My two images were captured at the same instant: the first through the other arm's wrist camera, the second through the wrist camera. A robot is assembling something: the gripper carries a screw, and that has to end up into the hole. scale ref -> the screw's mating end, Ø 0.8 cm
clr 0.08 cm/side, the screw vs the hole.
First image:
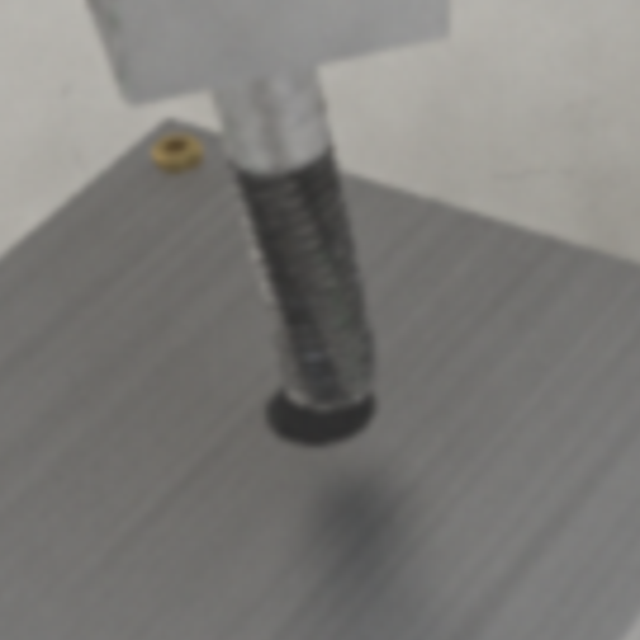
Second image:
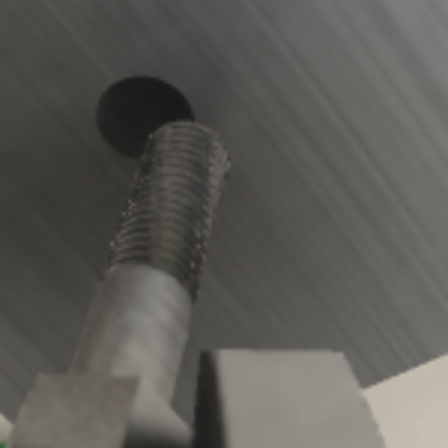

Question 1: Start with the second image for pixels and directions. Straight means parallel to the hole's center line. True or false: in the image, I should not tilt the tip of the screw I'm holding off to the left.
False
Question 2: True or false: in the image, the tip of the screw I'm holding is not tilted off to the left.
True
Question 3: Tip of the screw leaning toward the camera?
Yes
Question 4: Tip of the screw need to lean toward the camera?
No
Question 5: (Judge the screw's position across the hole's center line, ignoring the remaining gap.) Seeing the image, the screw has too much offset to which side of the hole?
The right
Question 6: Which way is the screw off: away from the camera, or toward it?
toward
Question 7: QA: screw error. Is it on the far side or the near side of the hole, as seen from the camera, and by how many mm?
Near side, 1.4 mm
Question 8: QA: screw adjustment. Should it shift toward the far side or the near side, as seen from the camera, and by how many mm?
Far side, 1.4 mm
